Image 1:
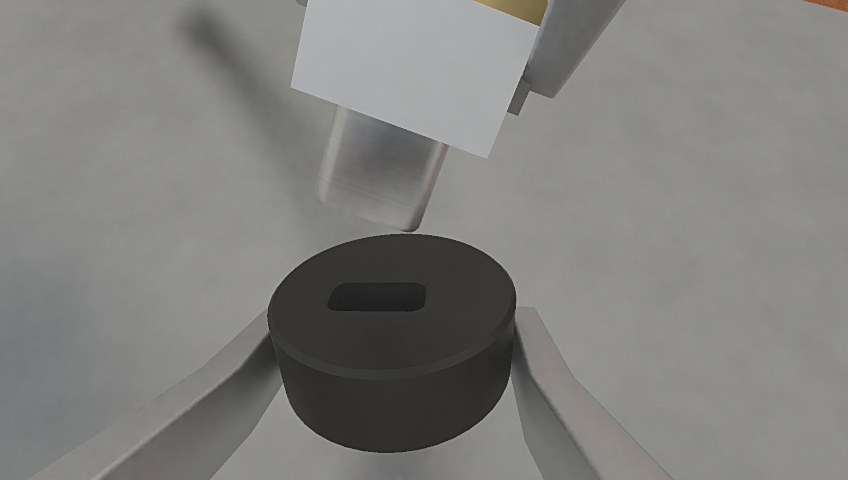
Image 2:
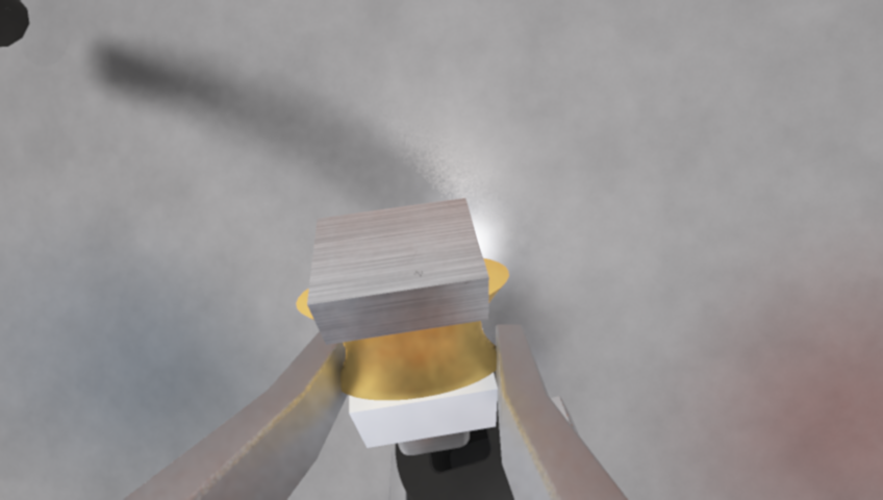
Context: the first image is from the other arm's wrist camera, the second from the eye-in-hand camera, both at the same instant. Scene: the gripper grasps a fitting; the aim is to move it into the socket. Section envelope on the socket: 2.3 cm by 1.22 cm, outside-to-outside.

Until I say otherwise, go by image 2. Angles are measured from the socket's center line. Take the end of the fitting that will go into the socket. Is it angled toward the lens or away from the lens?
Away from the lens
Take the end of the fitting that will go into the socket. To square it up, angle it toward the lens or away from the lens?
Toward the lens
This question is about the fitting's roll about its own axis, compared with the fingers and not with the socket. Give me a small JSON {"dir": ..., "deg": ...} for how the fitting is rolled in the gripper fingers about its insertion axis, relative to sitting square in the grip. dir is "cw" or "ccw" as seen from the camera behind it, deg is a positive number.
{"dir": "ccw", "deg": 11}
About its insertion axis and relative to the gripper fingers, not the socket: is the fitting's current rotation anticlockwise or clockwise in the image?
anticlockwise
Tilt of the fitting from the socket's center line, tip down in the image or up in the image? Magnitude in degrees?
down, 17°
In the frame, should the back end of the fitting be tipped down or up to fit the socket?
down
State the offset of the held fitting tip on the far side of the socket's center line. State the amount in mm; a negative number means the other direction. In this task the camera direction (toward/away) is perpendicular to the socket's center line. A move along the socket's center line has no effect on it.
0.0
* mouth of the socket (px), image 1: (377, 293)
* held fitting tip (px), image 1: (368, 209)
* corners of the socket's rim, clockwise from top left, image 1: (336, 279), (427, 280), (424, 309), (322, 308)
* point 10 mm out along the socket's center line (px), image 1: (373, 256)
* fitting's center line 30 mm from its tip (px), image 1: (413, 64)
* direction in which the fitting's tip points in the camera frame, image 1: [-0.33, 0.87, 0.37]
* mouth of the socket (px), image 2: (458, 447)
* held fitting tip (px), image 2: (433, 433)
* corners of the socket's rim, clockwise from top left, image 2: (428, 438), (484, 421), (491, 456), (432, 473)
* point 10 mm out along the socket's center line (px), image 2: (447, 441)
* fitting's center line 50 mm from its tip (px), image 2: (416, 350)
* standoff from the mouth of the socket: 21.5 mm
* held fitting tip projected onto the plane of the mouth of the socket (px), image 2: (458, 447)
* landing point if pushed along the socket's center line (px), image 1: (377, 293)
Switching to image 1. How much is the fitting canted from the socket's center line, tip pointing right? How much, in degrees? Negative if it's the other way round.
-21
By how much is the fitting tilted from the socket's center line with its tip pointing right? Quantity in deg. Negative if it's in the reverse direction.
-21
